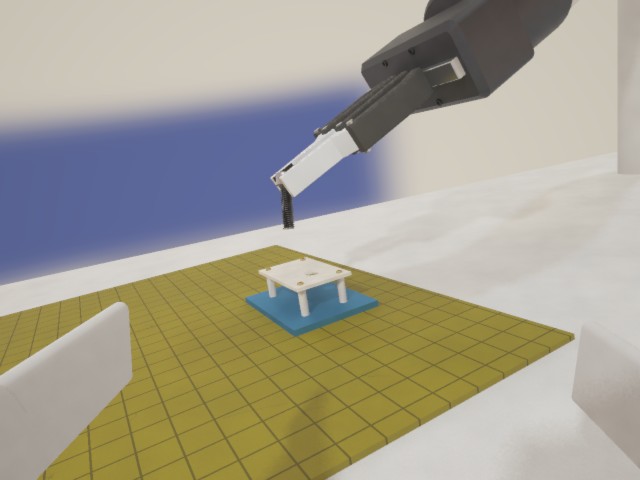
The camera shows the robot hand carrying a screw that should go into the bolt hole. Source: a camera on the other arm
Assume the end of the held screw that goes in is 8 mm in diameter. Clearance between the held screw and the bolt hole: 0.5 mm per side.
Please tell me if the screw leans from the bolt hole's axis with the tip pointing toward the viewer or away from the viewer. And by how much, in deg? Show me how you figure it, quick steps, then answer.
If it were straight, the screw would be seen about 80° from end-on
It's seen about 94° from end-on
Its tail end leans 94 - 80 = 14° away from the viewer, so its tip points toward the viewer
Answer: toward, 14°
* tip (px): x=288, y=228
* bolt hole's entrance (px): x=312, y=272
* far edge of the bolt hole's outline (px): x=312, y=270
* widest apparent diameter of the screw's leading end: 12 px
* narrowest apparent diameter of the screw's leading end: 1 px
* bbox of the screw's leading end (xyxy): [282, 228, 294, 229]
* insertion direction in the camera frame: [0.15, 0.97, 0.21]
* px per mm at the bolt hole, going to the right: 1.5
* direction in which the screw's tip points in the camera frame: [0.07, 1.00, -0.04]
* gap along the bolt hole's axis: 31.9 mm
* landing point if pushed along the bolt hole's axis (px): x=296, y=276
